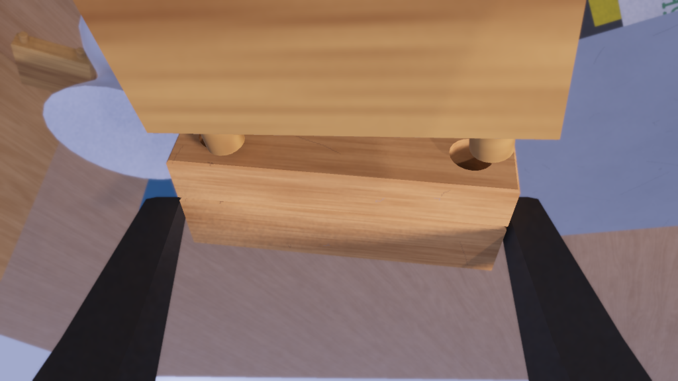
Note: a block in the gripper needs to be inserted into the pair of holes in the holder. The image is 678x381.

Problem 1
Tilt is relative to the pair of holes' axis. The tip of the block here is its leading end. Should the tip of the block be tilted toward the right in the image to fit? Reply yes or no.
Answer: no

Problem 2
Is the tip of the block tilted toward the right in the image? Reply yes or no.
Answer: yes

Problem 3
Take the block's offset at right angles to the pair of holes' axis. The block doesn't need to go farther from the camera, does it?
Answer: Yes, it does.

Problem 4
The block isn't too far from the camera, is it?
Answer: No, it isn't.

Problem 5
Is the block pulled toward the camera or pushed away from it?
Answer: pulled

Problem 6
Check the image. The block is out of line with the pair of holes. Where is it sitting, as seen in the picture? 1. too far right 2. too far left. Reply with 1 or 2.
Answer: 1

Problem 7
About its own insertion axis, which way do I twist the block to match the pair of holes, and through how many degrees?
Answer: Counterclockwise, through 4 degrees.

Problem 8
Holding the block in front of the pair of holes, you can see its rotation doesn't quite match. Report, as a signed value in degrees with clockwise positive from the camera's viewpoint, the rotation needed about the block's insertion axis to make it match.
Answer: -4 degrees
